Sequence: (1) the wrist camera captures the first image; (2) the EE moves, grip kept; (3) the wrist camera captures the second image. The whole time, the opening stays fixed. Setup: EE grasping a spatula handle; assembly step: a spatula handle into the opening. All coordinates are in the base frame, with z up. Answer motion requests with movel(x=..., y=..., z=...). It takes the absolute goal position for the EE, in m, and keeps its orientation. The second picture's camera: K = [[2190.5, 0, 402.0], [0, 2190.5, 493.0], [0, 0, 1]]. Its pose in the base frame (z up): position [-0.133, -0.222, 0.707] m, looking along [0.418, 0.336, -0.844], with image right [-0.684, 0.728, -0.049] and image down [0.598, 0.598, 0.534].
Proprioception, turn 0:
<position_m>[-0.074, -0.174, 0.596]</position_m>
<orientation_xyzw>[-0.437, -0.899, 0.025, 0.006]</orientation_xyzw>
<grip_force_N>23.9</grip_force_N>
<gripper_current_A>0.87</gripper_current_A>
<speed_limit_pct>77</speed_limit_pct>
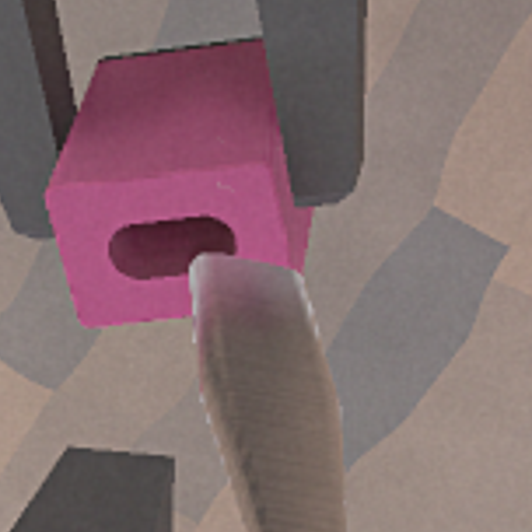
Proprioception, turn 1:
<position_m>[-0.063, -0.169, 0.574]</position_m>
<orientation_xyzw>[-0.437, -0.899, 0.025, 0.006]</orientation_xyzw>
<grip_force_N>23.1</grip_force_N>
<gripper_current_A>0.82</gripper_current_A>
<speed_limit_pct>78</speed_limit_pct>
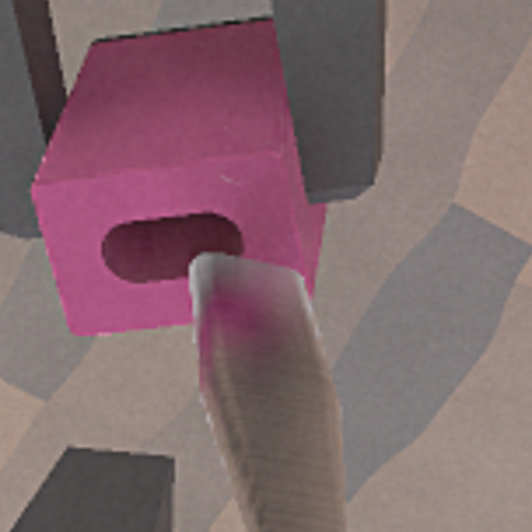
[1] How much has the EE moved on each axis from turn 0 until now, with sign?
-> [0.011, 0.005, -0.022]
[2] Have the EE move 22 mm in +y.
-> movel(x=-0.063, y=-0.147, z=0.574)
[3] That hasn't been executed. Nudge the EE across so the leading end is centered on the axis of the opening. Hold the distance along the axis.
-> movel(x=-0.059, y=-0.176, z=0.574)
